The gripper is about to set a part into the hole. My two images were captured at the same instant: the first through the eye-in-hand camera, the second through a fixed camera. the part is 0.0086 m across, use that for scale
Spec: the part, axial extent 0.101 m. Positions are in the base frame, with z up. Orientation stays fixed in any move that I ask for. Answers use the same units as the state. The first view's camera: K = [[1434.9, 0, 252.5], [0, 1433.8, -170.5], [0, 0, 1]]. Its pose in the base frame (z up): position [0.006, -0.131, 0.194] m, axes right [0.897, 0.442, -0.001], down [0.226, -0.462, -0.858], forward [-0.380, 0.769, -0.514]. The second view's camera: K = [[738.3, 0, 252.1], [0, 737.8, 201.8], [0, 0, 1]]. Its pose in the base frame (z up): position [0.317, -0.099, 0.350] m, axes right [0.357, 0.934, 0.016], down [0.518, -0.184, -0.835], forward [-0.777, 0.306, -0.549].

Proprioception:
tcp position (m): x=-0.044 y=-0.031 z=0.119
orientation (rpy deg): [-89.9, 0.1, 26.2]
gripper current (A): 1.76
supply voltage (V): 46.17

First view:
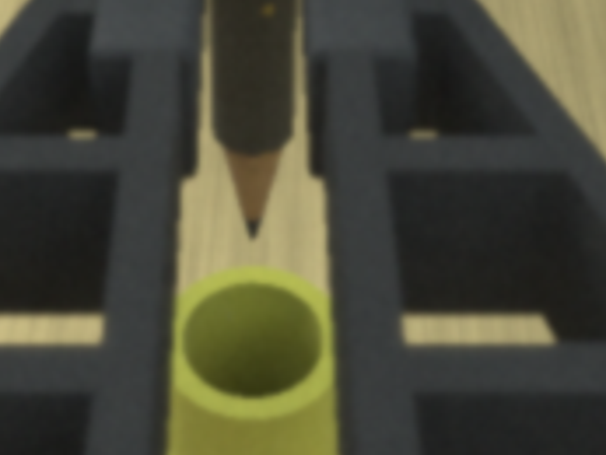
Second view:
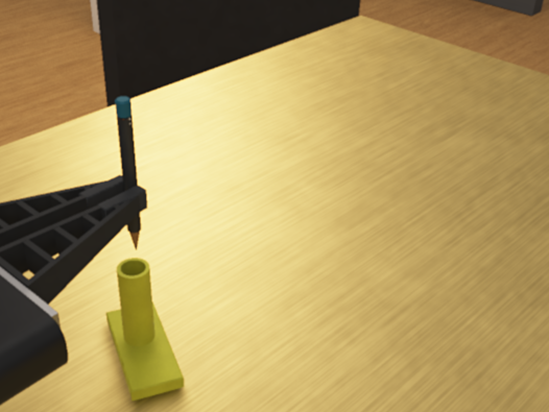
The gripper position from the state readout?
x=-0.044 y=-0.031 z=0.119
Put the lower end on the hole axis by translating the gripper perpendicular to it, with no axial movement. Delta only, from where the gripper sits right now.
x=0.002 y=-0.003 z=0.000
